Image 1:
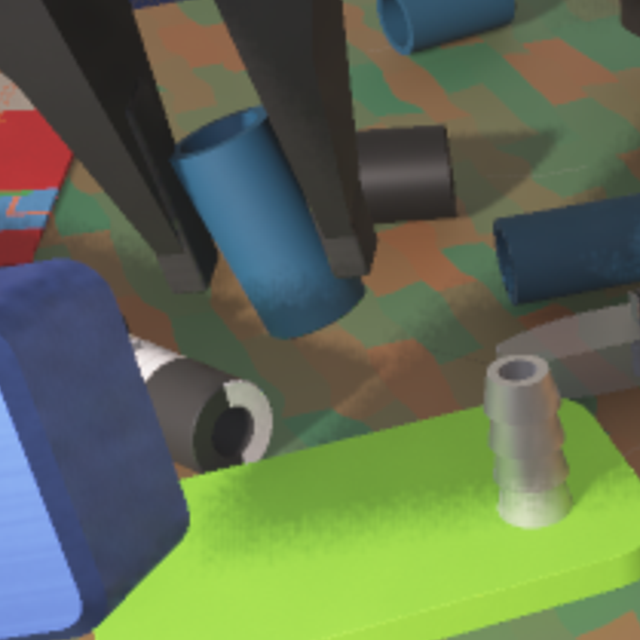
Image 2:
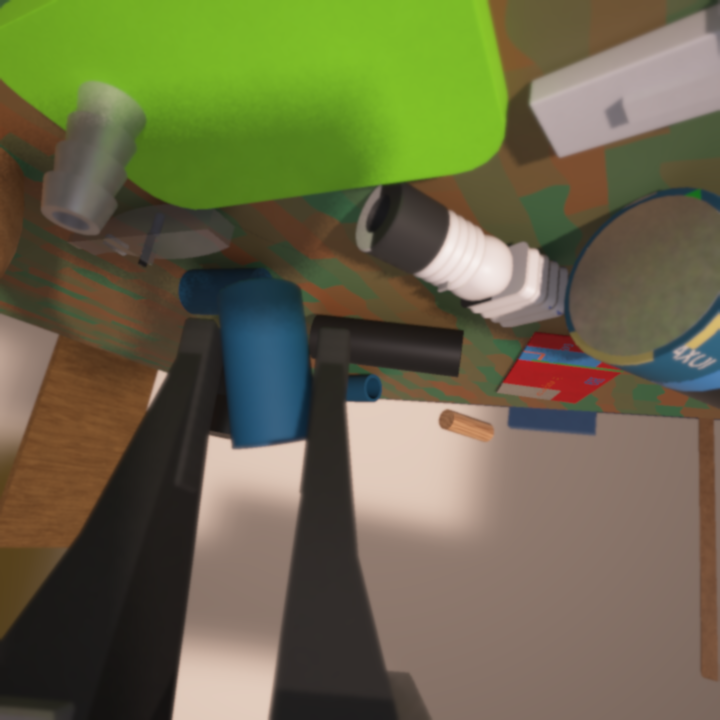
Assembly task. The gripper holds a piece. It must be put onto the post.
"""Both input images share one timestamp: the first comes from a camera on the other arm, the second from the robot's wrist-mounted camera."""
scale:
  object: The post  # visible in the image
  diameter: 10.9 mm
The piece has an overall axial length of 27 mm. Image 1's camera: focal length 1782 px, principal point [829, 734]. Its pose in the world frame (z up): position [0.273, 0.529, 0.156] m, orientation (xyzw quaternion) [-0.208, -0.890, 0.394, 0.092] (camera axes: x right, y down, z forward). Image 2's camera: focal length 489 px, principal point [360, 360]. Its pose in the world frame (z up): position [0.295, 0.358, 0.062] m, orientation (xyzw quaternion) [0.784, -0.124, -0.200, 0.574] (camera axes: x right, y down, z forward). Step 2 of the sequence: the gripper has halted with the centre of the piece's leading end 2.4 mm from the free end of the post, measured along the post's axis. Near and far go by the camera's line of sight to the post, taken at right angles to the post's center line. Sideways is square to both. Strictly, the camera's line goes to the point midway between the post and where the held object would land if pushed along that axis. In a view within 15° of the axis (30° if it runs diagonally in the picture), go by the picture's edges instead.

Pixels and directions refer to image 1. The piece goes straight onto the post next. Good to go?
No. Swing the piece's rear end 17° right and 8° toward the camera, pivoting on its leading end. Shift the piece 0.0256 m right and 0.0189 m toward the camera. Then slide it straight on.
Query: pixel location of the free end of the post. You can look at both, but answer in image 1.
[517, 370]
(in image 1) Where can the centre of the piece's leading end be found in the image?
[318, 311]
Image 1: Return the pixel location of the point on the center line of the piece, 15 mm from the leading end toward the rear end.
[264, 215]
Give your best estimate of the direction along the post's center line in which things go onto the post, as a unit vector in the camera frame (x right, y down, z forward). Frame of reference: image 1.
[0.00, 0.74, 0.67]
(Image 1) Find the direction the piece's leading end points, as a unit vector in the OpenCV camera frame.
[0.32, 0.74, 0.60]
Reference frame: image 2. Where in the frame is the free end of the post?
[71, 221]
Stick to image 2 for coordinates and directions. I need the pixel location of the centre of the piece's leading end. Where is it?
[259, 293]
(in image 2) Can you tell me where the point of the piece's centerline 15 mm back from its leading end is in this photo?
[269, 373]
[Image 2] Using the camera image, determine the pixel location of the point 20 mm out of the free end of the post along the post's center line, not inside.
[28, 337]
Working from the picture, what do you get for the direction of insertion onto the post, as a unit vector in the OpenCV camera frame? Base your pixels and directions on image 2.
[0.17, -0.95, 0.26]
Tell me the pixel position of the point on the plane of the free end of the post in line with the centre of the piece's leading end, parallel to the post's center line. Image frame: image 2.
[262, 281]
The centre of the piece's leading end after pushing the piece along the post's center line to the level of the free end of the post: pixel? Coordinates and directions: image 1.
[321, 327]
